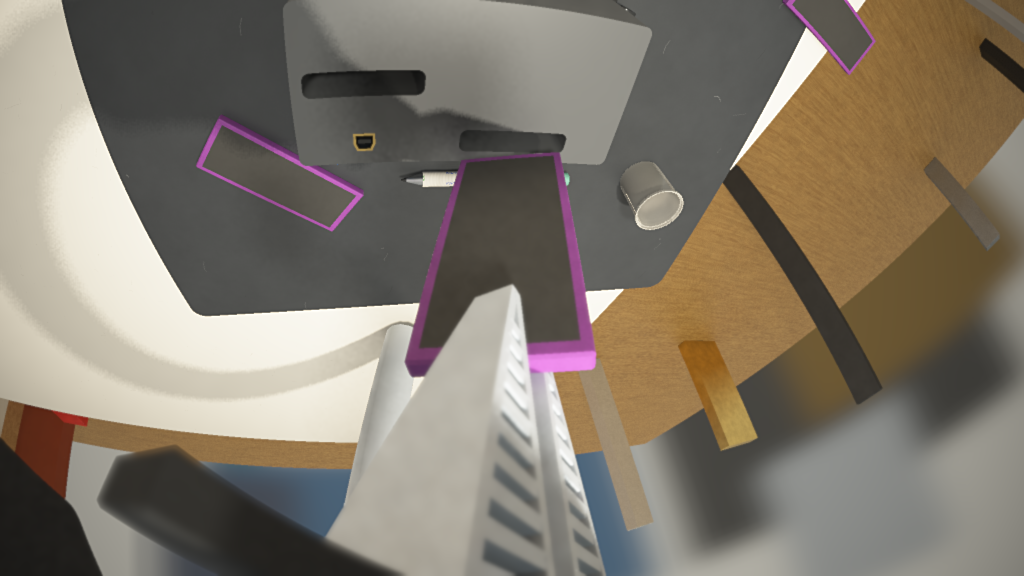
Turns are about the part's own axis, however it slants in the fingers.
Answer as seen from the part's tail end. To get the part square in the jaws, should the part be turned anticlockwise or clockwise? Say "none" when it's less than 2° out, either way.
Anticlockwise
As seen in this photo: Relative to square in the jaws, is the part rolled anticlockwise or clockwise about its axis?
Clockwise
